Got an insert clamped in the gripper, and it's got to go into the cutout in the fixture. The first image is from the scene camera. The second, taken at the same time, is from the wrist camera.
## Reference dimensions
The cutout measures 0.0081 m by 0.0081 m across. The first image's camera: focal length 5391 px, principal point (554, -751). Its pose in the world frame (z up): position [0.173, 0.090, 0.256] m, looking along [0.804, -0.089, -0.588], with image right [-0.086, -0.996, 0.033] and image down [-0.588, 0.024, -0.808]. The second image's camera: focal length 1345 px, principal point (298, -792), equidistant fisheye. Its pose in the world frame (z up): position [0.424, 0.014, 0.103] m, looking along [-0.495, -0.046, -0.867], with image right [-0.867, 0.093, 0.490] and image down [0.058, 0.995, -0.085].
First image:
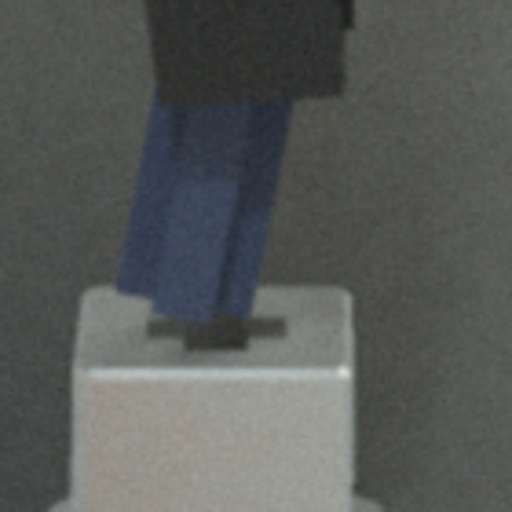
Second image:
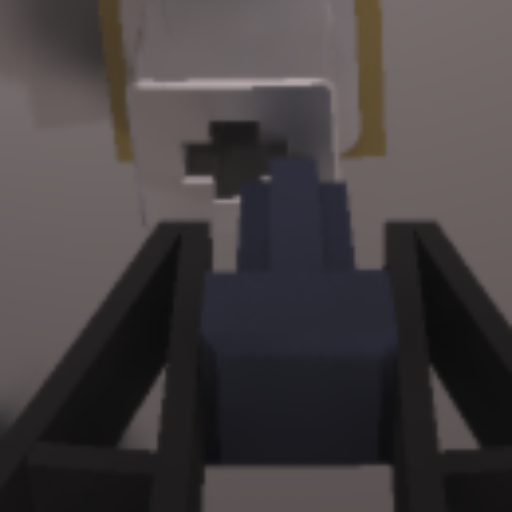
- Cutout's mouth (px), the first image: (214, 327)
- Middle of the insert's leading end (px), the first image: (185, 296)
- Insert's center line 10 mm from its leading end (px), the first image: (217, 130)
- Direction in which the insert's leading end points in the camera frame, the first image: [-0.20, 0.97, 0.13]
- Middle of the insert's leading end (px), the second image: (293, 199)
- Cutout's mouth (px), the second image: (235, 162)
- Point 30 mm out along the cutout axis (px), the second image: (217, 428)
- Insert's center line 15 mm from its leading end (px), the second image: (296, 295)
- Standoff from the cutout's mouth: 3 mm
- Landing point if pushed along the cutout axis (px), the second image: (293, 176)
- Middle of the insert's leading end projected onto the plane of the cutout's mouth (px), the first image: (184, 351)
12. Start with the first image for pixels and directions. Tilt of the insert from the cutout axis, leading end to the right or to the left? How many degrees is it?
10.5° left
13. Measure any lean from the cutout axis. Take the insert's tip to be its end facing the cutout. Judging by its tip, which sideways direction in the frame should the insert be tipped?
Right
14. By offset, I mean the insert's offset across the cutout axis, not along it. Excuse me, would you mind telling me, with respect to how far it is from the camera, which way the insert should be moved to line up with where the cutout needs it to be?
Farther from the camera
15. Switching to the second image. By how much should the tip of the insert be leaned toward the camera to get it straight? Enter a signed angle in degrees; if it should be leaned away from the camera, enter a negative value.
10.5°
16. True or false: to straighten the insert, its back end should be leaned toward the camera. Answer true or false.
false
